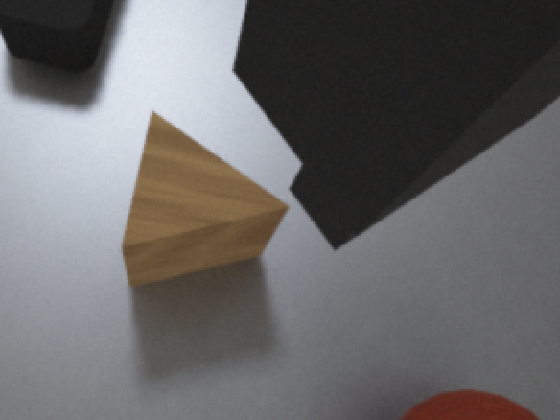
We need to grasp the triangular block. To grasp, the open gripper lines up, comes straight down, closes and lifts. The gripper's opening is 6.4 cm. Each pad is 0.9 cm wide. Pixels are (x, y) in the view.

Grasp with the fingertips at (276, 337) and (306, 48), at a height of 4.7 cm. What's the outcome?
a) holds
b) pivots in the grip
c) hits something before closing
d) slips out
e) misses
e
